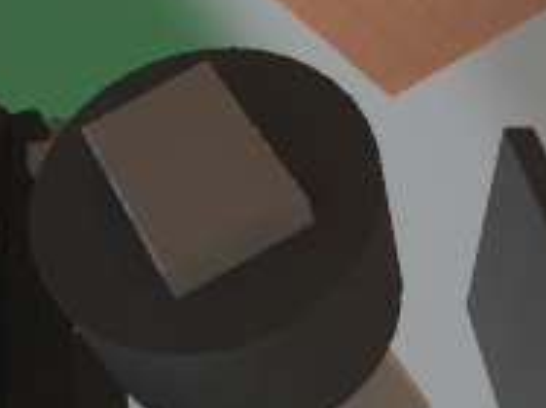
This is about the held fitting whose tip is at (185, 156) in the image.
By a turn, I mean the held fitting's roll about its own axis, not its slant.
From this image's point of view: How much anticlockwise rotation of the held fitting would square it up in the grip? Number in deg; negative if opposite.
-22
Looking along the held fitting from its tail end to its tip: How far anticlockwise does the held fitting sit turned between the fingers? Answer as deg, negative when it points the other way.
-22
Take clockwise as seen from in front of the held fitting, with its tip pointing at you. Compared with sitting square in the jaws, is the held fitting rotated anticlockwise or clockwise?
Anticlockwise
